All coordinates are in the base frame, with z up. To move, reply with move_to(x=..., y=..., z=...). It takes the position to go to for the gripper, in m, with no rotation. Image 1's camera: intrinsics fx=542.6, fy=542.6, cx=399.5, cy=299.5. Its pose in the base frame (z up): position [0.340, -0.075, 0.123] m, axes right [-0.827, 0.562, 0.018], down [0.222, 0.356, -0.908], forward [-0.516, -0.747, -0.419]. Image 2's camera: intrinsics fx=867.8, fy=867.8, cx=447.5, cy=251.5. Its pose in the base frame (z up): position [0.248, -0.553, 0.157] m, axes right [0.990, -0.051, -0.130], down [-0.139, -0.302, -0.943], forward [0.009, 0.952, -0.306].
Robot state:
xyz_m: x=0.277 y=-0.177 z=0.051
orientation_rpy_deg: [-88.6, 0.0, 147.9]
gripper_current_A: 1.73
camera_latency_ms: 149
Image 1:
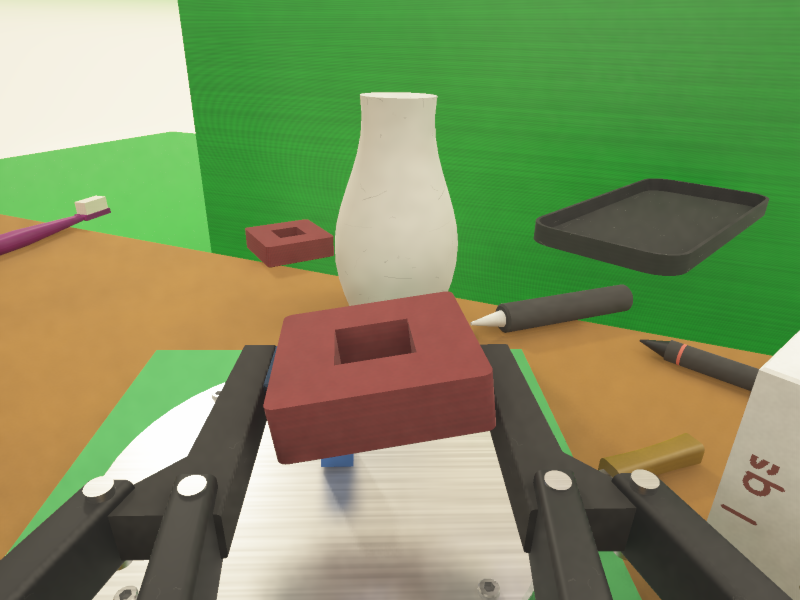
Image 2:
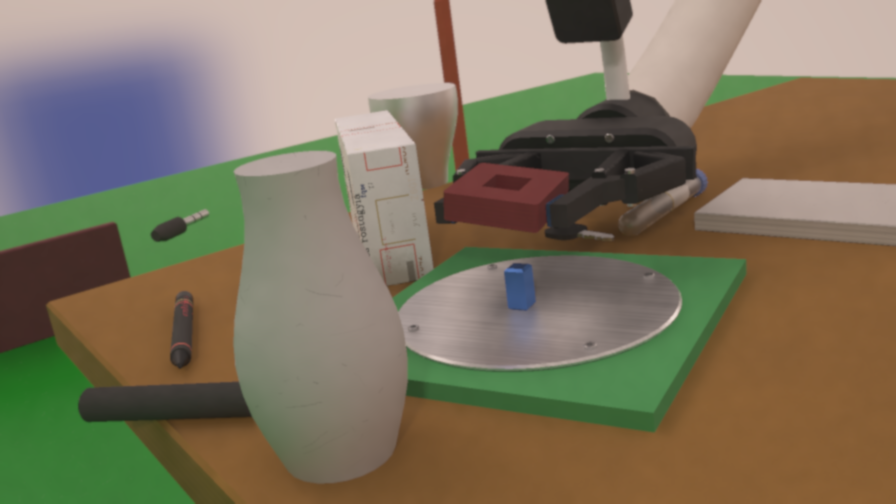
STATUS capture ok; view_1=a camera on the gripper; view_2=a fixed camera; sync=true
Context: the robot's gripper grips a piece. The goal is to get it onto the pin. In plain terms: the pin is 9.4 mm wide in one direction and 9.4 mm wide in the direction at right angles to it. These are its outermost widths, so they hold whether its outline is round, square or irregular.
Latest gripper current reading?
1.73 A

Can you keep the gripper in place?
move_to(x=0.277, y=-0.177, z=0.051)
